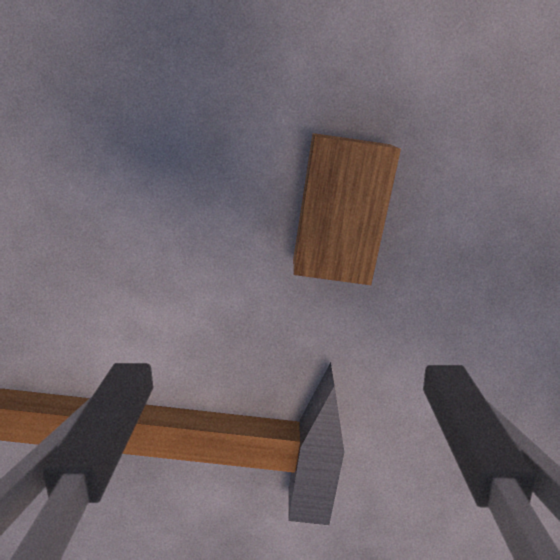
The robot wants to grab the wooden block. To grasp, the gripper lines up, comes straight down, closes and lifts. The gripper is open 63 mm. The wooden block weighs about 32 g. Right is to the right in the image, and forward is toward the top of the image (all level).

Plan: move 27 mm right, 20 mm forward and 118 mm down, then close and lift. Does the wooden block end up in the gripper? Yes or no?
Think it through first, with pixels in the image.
Open fingertips: [277, 197] and [418, 197]
Their height above the table: 17 mm
Way in: clear.
The fingers overlap it by 6 mm from their tips.
Width at the pads: 37 mm
Once gripped, the pads press on it about 10° from head-on.
Weight: about 32 g
Center of mass: [341, 209], 7 mm horizontally from the middle of where it's gripped
The pads can hold that.
Answer: Yes
